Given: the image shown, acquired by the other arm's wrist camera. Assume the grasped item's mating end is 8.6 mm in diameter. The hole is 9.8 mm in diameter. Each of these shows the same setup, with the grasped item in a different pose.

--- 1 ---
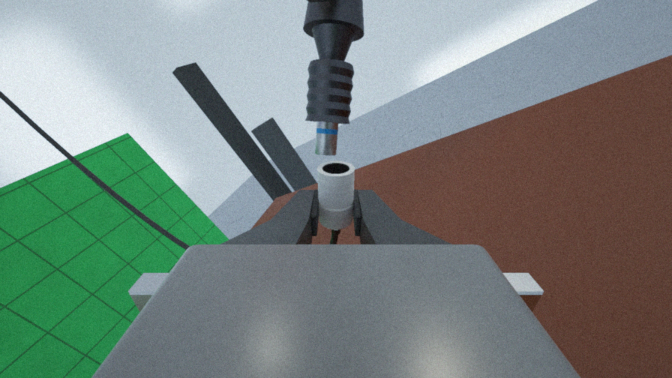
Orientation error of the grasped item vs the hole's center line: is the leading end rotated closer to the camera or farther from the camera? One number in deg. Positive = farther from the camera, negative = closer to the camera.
-16
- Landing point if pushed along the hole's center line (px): [325, 157]

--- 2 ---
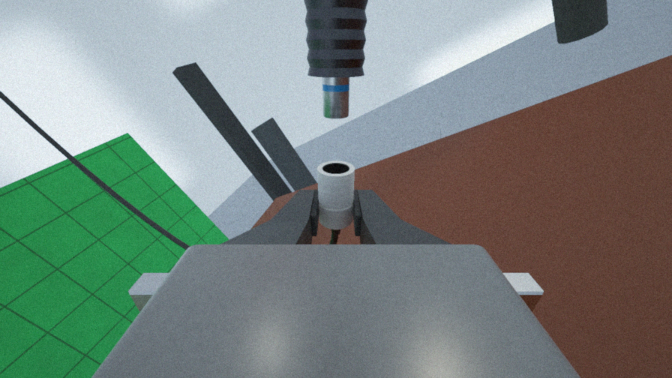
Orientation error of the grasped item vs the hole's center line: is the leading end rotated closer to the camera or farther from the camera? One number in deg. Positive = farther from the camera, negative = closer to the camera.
0
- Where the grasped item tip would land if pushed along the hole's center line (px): [336, 168]

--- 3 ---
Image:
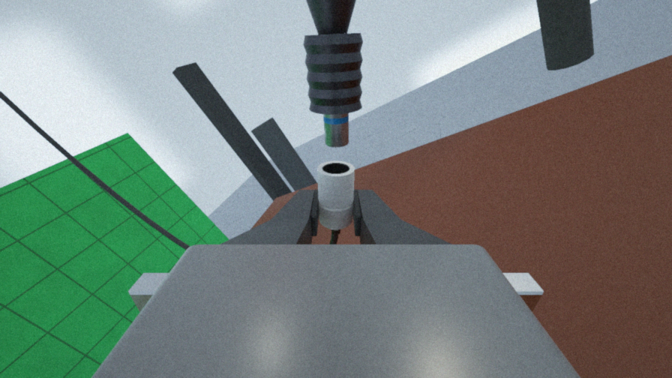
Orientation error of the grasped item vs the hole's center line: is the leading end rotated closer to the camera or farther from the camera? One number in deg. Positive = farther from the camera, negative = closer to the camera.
3
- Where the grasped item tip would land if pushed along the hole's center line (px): [336, 166]

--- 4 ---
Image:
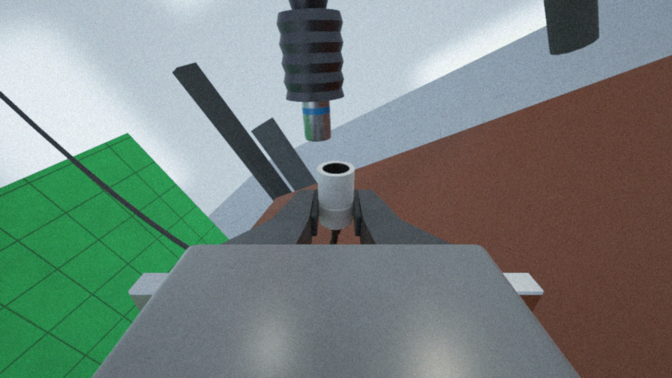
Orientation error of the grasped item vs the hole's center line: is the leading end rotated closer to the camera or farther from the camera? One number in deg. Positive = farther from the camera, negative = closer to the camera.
-1
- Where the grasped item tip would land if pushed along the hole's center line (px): [319, 175]

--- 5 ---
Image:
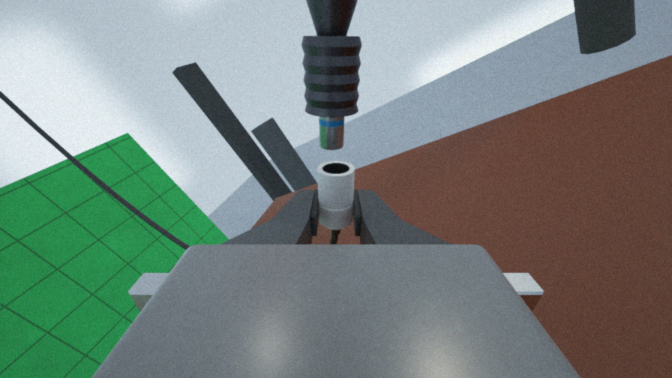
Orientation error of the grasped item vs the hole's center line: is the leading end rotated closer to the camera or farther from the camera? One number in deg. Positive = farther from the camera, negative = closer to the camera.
3
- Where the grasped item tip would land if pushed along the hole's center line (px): [331, 167]

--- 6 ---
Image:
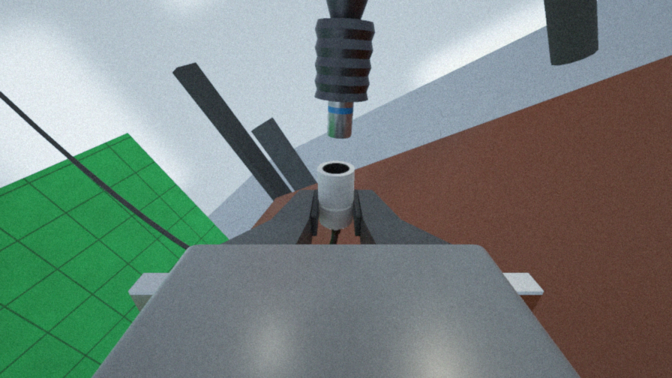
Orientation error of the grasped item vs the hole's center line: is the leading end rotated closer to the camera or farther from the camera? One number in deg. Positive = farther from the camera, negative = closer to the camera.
-1
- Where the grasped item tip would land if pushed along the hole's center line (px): [338, 167]

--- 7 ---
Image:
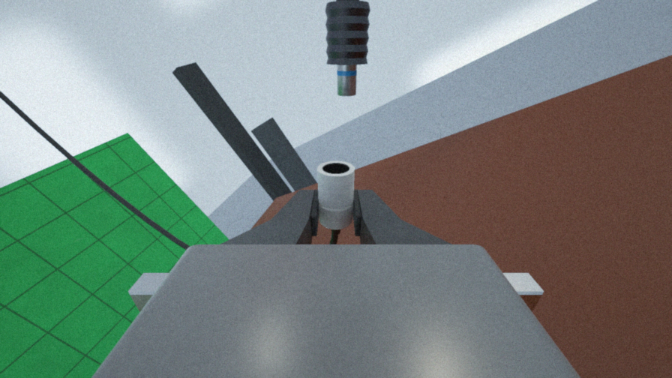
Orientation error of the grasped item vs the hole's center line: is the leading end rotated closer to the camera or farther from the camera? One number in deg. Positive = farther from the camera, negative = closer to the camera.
1
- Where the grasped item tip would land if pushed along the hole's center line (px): [345, 139]

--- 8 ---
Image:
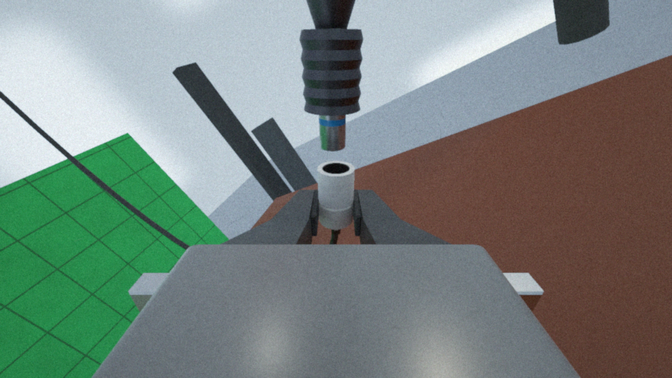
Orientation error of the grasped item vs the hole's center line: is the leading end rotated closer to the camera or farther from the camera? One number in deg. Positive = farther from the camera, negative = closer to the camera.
2
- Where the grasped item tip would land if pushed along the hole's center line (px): [332, 173]
